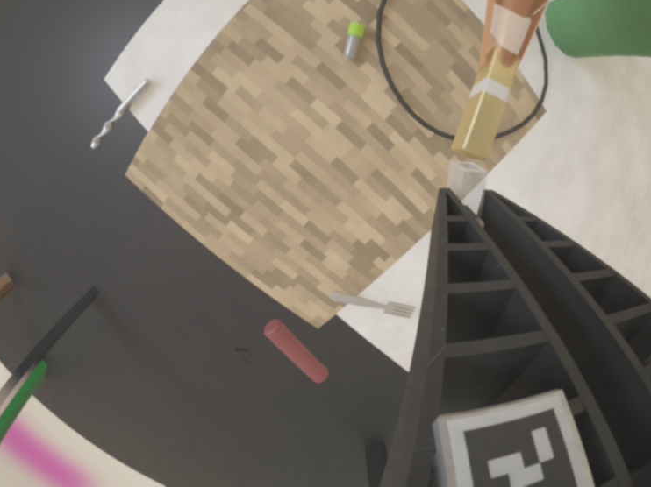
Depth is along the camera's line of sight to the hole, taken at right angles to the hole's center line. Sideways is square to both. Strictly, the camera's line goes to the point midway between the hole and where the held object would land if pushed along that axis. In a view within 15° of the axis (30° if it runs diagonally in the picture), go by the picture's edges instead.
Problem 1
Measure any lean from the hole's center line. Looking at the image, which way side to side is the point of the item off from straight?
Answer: Left
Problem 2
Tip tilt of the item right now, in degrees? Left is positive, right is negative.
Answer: +15°
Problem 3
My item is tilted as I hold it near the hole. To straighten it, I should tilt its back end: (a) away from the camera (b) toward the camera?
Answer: b
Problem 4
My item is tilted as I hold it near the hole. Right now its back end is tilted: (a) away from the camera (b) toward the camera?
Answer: a
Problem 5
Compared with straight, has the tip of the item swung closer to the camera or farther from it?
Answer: closer
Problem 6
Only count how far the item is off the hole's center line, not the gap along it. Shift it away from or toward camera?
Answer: Away
